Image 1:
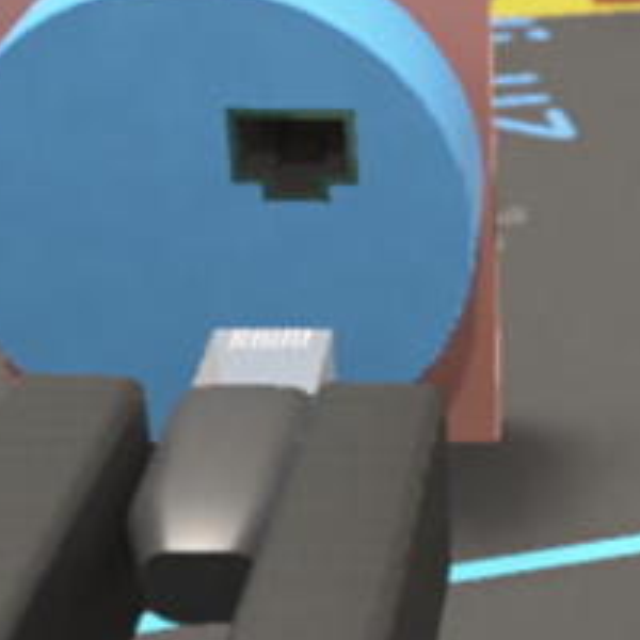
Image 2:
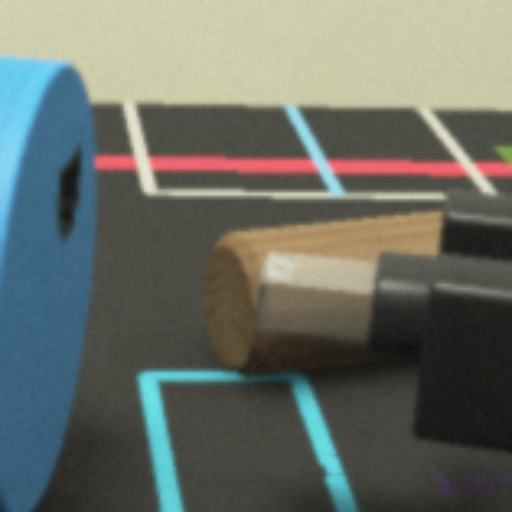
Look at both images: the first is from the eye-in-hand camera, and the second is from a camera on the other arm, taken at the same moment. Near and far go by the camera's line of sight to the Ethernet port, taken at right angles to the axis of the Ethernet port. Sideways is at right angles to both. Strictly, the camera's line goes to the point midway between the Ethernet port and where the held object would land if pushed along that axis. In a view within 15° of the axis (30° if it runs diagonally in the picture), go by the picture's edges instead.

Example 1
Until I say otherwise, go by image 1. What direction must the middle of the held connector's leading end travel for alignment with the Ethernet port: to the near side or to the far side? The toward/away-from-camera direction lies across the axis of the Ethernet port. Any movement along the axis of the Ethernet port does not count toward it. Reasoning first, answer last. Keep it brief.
Image 1: tip at [276, 356], Ethernet port at [292, 146]
Image 2: tip at [262, 288], Ethernet port at [69, 189]
Let g be the gap along the axis, d the offset away from image 1's camera, and s the offset to the right in image 1
s ≈ 5.6 mm
In image 1 it looks 20.7 mm out along the axis: 0.42 g + 0.91 d - 0.03 s = 20.7
In image 2 it looks 27.4 mm out along the axis: 0.98 g + 0.19 s = 27.4
Solving: g = 26.9 mm, d = 10.5 mm
So: Near side
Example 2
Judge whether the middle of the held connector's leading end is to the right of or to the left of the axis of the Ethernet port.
Right
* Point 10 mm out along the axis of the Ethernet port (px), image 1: [278, 183]
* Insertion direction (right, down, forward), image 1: [-0.07, -0.46, 0.89]
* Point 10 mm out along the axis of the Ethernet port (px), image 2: [142, 196]
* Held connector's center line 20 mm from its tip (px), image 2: [411, 305]
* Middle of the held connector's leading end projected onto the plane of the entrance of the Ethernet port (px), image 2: [69, 267]
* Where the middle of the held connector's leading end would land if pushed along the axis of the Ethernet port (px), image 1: [312, 241]
